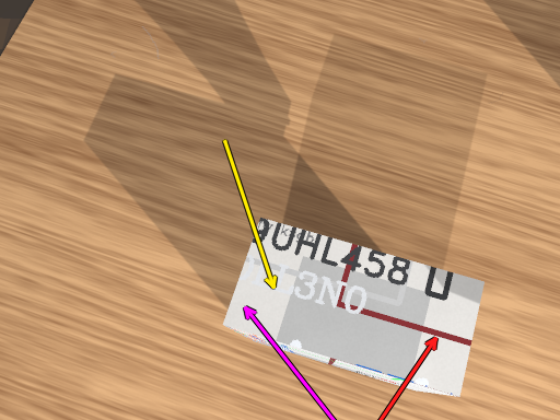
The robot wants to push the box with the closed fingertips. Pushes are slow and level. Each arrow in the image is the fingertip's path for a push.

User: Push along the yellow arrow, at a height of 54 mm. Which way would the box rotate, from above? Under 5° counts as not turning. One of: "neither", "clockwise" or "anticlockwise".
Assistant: anticlockwise
